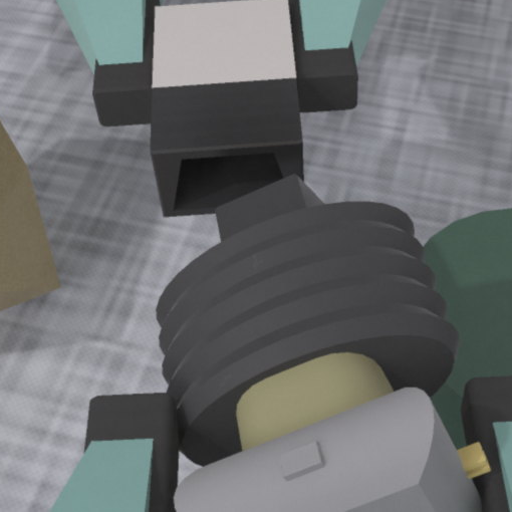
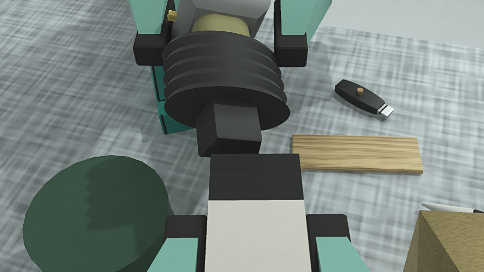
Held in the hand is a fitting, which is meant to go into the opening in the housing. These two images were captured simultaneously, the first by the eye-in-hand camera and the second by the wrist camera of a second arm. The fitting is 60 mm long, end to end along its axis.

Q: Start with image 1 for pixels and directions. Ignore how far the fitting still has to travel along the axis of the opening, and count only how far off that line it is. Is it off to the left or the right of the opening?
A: right
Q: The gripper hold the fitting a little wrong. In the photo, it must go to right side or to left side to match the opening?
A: Left side
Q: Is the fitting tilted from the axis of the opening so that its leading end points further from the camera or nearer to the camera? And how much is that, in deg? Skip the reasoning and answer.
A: 6.9 degrees further
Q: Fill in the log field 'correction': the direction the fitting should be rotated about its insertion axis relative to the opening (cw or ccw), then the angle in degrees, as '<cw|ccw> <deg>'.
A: cw 19.2
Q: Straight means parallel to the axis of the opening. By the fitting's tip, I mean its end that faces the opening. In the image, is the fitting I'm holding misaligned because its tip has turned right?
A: No
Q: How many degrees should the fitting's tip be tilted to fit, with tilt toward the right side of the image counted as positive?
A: 6.5°
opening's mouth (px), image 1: (230, 181)
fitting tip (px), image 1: (268, 212)
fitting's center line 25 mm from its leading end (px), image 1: (297, 329)
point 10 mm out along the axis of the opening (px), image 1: (232, 228)
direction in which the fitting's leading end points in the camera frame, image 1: [-0.17, -0.67, 0.72]
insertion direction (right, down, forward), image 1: [-0.06, -0.76, 0.64]
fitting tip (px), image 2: (234, 149)
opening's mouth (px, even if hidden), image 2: (254, 170)
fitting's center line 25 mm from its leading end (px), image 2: (225, 85)
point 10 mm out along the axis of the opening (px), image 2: (253, 143)
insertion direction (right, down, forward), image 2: [0.00, 0.75, -0.66]
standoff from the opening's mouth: 7.5 mm
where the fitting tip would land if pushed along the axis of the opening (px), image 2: (234, 170)
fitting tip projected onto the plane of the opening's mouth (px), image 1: (266, 178)
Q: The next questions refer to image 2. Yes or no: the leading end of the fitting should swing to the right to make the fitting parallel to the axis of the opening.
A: no
